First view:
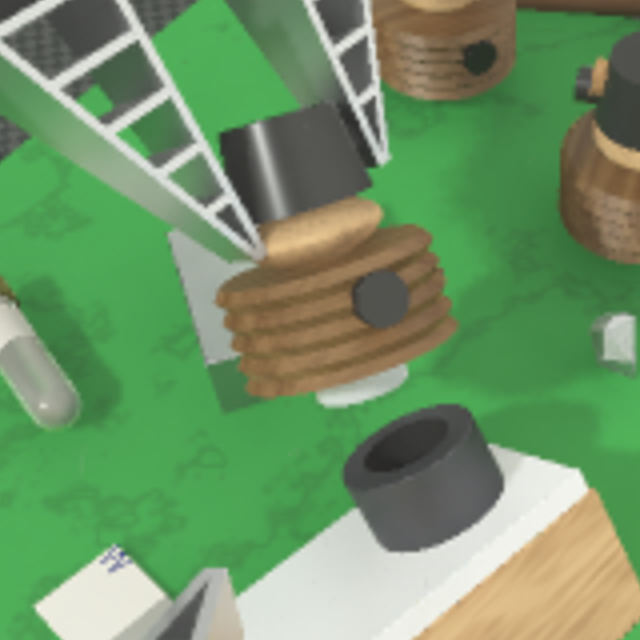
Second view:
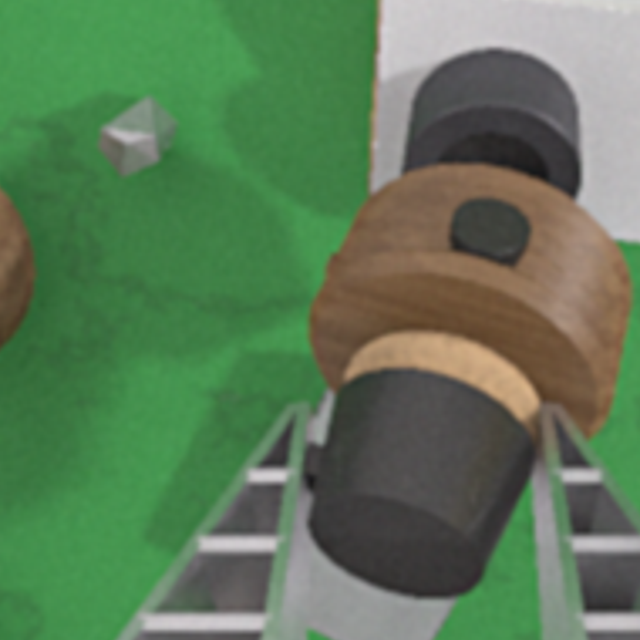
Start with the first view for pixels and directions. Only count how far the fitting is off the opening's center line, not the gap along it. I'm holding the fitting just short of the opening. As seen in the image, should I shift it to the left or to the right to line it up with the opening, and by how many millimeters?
To the right, 2.4 mm
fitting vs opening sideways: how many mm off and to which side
2.4 mm, left
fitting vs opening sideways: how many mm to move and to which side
2.4 mm, right
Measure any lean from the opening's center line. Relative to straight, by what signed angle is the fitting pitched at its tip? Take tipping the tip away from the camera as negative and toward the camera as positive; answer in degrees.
+6°
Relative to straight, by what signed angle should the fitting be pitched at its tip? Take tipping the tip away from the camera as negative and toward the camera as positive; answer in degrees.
-6°
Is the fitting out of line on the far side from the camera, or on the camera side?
On the far side from the camera, 1.5 mm.
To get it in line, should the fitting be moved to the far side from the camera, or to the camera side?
To the camera side, 1.5 mm.
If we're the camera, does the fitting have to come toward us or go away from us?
toward us
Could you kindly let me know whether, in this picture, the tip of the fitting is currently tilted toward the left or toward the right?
The tip is tilted toward the left.
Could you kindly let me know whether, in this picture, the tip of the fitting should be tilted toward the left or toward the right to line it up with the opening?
The tip should be tilted toward the right.
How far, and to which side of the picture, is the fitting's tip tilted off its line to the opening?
10° to the left
